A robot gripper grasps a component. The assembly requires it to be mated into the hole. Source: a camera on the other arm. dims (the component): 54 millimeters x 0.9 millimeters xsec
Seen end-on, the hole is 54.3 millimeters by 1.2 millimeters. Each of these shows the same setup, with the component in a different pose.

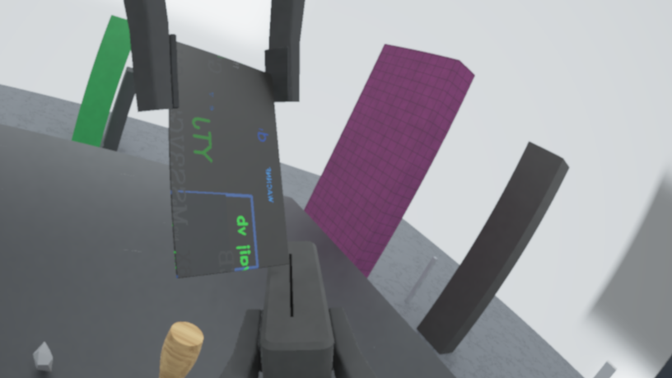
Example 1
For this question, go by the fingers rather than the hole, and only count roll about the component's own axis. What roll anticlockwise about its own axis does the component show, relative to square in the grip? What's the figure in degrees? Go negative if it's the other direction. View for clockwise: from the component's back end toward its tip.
0
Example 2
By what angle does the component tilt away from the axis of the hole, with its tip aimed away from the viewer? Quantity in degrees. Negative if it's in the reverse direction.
-23
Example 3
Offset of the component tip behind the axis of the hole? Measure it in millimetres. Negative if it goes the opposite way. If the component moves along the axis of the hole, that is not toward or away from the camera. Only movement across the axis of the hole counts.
-10.6
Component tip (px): x=240, y=270
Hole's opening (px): x=291, y=280
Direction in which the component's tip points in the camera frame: [0.09, 0.99, -0.07]

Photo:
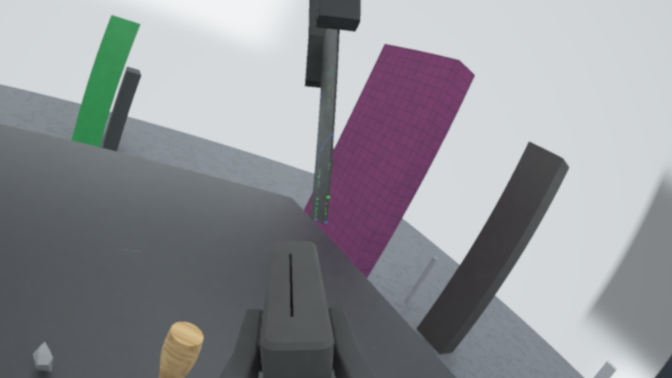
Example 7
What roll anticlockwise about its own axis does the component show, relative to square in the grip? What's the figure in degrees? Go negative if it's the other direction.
0
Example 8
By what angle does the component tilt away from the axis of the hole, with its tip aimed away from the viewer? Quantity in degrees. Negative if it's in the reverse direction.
-17
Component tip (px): x=317, y=221
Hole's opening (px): x=291, y=280
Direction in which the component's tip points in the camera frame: [-0.08, 1.00, 0.04]

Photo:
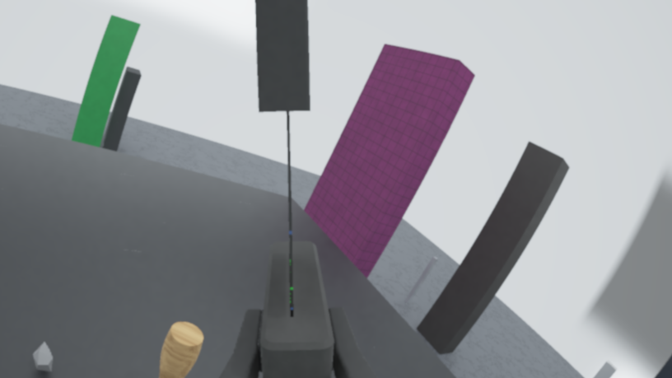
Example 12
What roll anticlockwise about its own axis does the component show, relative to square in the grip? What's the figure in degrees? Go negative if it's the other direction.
0
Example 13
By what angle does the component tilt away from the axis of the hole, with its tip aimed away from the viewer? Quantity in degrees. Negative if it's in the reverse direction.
0
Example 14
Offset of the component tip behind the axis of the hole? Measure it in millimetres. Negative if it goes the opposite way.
0.0
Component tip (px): x=291, y=274
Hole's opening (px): x=291, y=280
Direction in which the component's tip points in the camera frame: [0.03, 0.95, 0.32]

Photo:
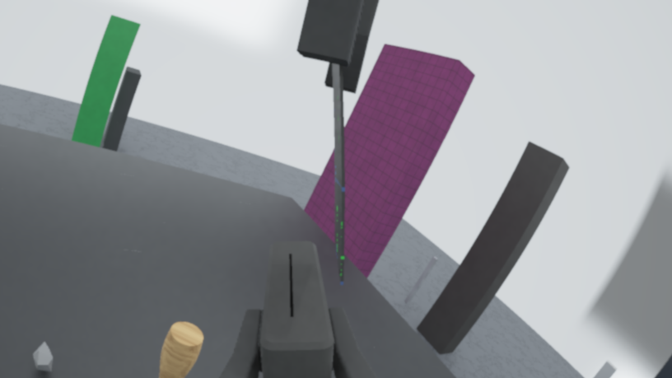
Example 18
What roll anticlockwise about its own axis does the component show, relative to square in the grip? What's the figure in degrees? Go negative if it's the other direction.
7
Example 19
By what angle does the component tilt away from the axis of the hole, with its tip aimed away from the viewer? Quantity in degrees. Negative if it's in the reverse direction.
-8
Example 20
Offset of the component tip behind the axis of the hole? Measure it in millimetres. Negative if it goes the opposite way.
-10.6
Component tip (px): x=338, y=258
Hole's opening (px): x=291, y=280
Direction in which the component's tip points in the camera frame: [0.02, 0.98, 0.19]

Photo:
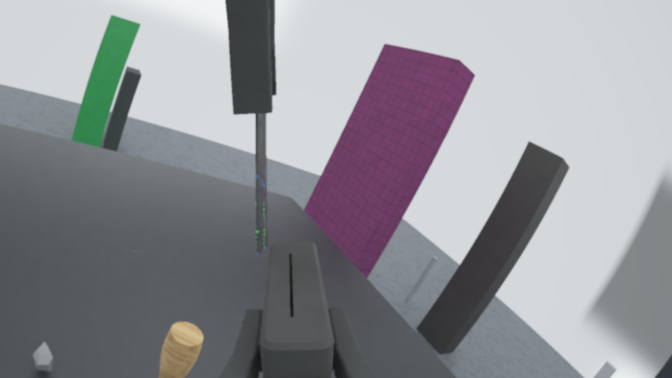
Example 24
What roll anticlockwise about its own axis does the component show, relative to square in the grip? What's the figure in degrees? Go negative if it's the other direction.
0
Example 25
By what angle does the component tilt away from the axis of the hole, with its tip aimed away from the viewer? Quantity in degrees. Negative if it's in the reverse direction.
-19
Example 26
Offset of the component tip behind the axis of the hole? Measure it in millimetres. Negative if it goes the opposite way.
11.8
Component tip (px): x=263, y=249
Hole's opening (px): x=291, y=280
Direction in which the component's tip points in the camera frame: [0.01, 1.00, 0.00]

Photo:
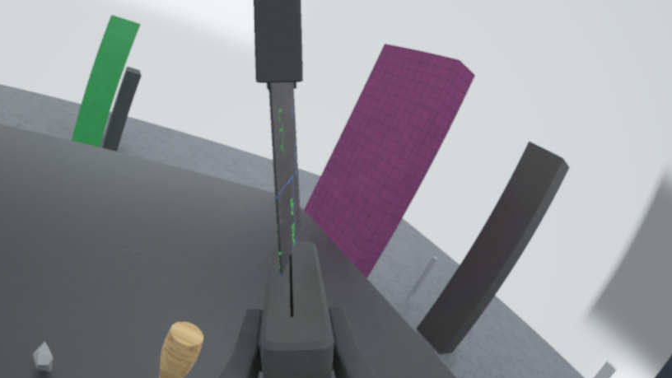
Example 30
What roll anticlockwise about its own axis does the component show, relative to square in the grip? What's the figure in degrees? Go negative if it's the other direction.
-9
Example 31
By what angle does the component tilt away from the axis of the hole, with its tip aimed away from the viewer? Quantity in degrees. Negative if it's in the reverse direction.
-1
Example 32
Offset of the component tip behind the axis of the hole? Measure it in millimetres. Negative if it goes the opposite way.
7.6
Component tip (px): x=292, y=247
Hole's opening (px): x=291, y=280
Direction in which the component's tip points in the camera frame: [0.06, 0.95, 0.30]

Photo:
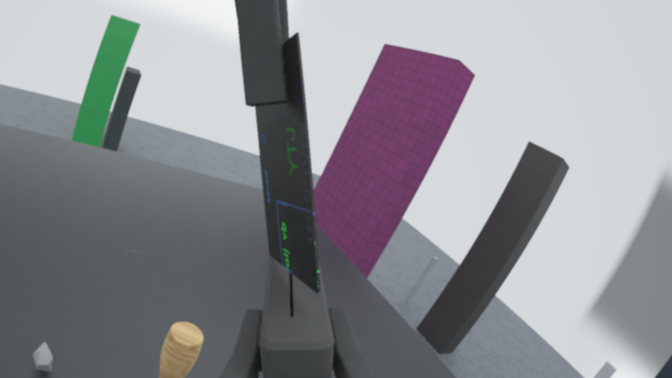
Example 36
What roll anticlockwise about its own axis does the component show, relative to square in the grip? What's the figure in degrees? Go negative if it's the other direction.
26
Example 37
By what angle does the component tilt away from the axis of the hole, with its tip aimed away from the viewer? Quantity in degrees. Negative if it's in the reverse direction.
-7
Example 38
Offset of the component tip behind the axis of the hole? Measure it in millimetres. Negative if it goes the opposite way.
0.0
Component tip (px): x=290, y=272
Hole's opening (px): x=291, y=280
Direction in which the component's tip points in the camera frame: [0.09, 0.97, 0.21]

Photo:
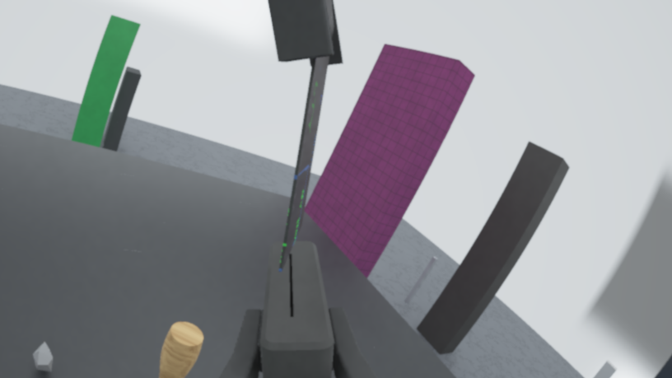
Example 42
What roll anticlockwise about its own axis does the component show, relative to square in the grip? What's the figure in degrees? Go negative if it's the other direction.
1
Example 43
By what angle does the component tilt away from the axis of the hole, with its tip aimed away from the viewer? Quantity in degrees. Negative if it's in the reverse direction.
-4
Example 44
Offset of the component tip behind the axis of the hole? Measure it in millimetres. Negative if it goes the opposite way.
-10.0
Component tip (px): x=292, y=244
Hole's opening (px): x=291, y=280
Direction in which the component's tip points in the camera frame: [-0.15, 0.95, 0.26]
